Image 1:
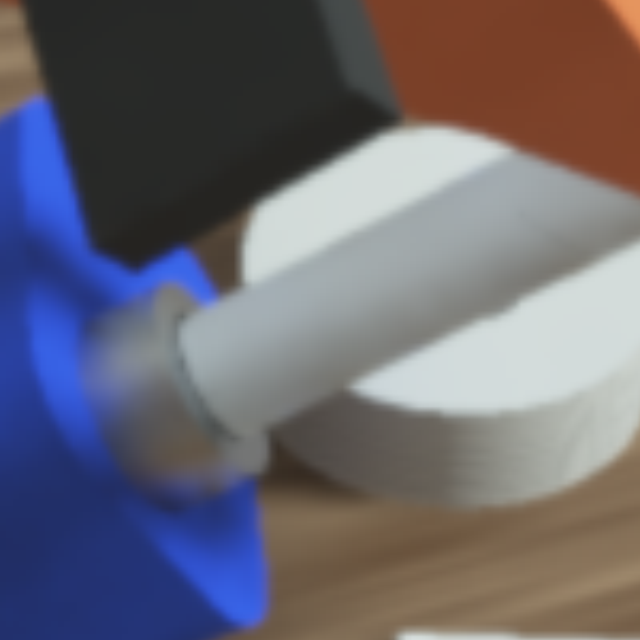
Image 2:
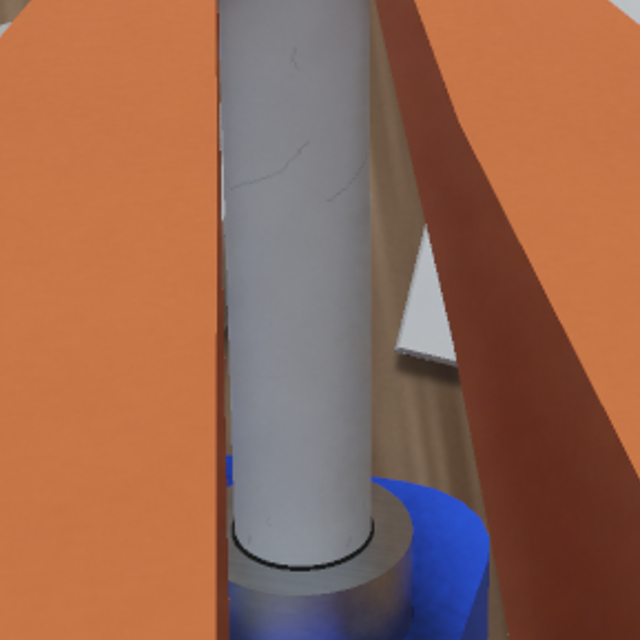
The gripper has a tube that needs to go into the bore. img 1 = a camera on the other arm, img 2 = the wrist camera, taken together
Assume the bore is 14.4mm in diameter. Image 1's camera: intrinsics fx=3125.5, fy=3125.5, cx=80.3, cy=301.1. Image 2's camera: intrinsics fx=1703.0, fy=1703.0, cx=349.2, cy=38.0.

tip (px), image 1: (215, 377)
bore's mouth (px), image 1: (212, 377)
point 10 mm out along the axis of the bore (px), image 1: (295, 335)
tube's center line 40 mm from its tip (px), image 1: (559, 204)
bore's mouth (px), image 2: (302, 528)
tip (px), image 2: (303, 524)
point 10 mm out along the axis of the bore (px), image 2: (301, 440)
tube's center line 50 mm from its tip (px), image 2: (294, 51)
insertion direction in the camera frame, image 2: [0.01, 0.95, 0.30]
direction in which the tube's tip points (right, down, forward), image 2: [0.01, 0.95, 0.31]
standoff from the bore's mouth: 0 mm
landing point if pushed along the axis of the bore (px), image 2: (303, 526)
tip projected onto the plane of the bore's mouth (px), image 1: (213, 378)
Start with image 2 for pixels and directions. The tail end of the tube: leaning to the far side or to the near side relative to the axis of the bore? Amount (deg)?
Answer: near side, 0.4 degrees
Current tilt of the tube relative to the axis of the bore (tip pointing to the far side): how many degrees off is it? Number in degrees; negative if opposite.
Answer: 0.4
